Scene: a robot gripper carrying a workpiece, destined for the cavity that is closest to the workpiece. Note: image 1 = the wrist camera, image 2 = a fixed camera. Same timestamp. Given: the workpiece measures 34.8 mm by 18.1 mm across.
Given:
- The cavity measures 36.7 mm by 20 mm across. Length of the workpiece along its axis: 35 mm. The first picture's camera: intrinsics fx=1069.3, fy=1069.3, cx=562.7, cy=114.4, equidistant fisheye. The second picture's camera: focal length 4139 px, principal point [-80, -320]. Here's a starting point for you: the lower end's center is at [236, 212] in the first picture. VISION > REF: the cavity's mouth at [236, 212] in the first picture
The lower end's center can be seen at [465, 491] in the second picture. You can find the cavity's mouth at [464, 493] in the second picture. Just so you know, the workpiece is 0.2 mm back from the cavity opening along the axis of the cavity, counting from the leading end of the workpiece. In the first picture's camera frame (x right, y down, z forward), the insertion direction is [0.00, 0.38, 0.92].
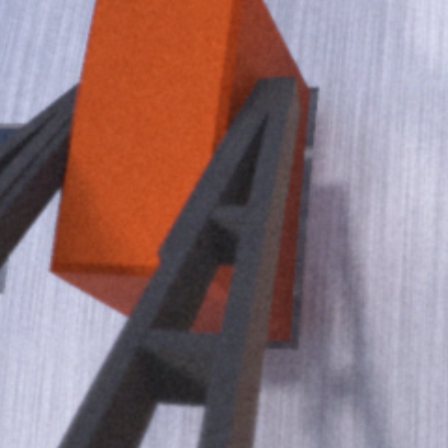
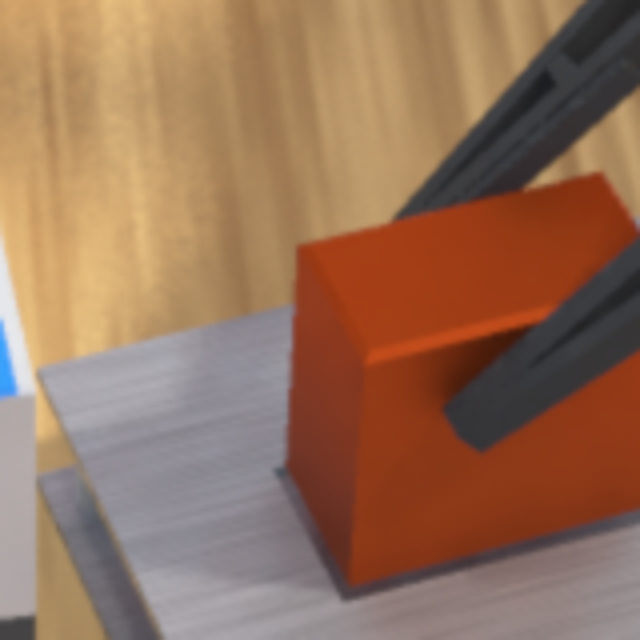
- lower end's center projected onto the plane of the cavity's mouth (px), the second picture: [465, 492]
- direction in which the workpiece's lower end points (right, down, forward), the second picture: [0.01, 0.80, 0.60]
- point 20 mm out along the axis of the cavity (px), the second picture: [476, 363]
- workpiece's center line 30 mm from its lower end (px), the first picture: [161, 130]
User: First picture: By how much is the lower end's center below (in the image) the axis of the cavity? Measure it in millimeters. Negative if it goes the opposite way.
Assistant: +0.1
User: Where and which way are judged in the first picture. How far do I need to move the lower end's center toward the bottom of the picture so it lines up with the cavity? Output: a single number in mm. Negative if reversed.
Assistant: -0.1
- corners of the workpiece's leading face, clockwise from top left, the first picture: [195, 99], [304, 99], [285, 335], [168, 330]
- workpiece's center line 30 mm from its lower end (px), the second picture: [483, 294]
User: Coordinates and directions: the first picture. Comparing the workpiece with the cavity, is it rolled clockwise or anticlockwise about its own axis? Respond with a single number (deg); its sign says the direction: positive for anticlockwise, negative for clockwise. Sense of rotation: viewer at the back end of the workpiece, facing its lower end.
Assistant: 0
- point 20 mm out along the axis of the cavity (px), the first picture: [189, 161]
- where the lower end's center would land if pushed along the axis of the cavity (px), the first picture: [236, 213]
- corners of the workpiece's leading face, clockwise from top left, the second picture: [295, 475], [572, 403], [636, 508], [353, 584]
